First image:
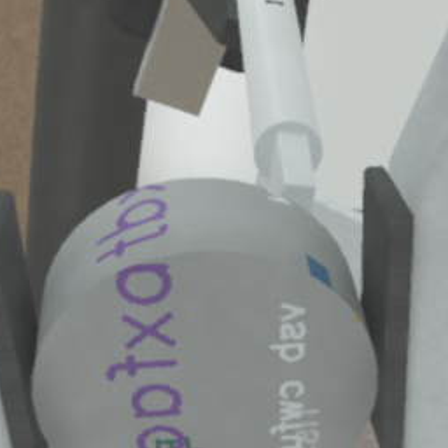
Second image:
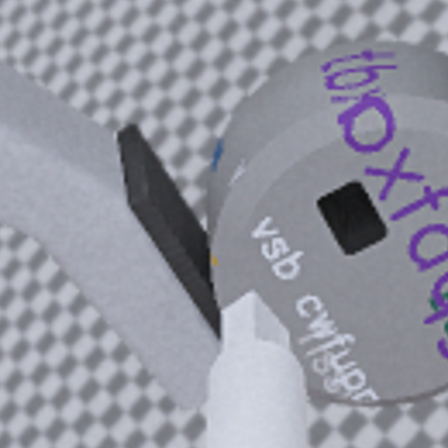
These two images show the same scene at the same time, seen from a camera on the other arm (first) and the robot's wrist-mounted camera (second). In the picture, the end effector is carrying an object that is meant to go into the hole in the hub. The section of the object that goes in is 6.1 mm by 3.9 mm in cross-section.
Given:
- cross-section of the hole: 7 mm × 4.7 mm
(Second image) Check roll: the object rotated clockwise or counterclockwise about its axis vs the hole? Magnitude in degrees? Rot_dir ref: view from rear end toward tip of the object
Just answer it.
9 degrees counterclockwise

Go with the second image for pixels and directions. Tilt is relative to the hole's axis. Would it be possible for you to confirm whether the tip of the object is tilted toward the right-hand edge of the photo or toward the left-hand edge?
It is tilted toward the right-hand edge.

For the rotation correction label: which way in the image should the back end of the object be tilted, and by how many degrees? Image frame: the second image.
Right, 3°

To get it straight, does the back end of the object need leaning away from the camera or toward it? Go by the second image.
Away from the camera

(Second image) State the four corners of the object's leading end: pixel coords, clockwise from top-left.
(220, 310), (252, 288), (291, 333), (259, 355)

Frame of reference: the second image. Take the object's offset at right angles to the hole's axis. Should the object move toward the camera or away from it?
toward

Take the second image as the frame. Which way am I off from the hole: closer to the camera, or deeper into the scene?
Deeper into the scene.

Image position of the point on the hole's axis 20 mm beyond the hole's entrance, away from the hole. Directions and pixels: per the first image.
(193, 168)

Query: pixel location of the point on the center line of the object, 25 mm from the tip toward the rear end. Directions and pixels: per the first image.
(280, 104)

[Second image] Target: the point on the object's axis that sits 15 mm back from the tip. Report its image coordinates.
(257, 398)

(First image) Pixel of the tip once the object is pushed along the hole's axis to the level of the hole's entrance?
(306, 251)

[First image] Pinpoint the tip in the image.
(296, 207)

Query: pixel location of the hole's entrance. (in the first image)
(201, 255)

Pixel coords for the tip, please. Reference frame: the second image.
(256, 322)

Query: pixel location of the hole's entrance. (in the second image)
(352, 218)

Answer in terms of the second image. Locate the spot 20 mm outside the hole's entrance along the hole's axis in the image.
(374, 318)

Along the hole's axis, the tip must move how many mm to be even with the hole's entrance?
10 mm

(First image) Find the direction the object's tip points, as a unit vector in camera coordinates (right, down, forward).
[0.07, 0.71, -0.70]

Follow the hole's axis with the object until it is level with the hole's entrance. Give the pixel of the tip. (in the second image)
(250, 274)
